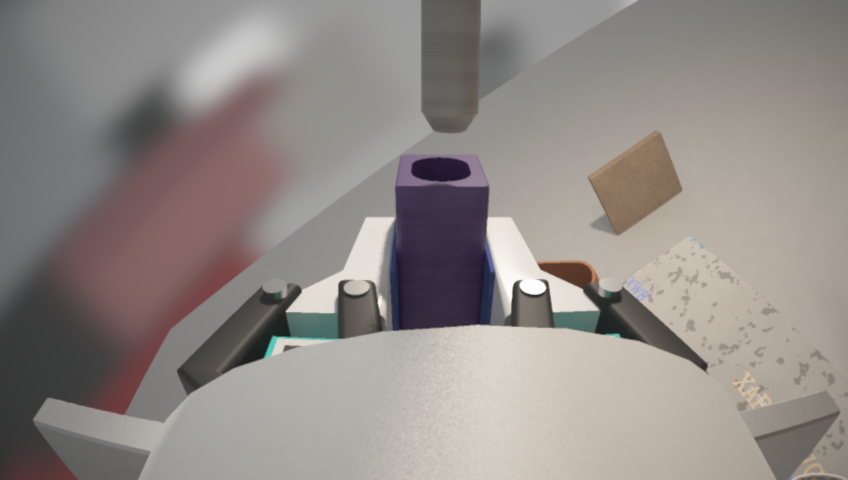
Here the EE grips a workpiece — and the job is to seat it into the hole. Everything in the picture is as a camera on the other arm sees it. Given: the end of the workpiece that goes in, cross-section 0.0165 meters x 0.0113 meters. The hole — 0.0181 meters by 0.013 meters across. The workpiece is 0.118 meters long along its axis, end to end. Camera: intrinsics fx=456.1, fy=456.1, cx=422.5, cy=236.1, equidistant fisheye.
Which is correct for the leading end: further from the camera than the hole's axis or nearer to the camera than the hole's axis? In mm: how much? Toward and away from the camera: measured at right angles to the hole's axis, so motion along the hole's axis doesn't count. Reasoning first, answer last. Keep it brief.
Leading end at x=448, y=127, hole at x=440, y=168
Gap along the axis ≈ 10.1 mm
Pushed straight in, it lands at x=448, y=174
Its miss has a component of 6.1 px nearer to the camera
Scale that way ≈ 1.41 px/mm
Offset = 6.1 / 1.41 = 4.3 mm
Answer: 4.3 mm nearer
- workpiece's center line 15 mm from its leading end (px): x=449, y=54
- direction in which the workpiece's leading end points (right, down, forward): [0.00, 0.90, 0.44]
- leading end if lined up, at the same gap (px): x=441, y=123
